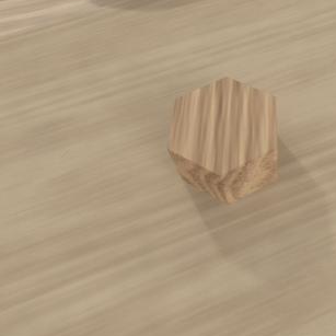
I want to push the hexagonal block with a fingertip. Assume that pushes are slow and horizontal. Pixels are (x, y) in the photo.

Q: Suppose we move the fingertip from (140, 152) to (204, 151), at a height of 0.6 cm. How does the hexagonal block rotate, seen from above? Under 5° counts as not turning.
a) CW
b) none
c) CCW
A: b
